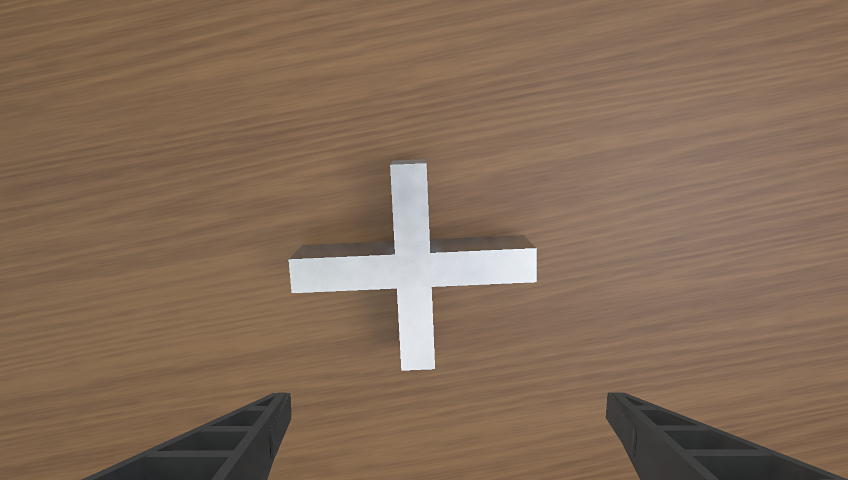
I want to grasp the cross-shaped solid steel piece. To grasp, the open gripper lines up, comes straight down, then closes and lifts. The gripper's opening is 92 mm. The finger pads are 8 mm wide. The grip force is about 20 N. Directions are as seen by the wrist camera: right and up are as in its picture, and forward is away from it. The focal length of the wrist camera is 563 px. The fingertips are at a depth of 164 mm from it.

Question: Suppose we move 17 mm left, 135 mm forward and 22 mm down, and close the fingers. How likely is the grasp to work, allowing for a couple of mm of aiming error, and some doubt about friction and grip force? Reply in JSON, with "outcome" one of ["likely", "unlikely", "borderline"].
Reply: {"outcome": "unlikely"}
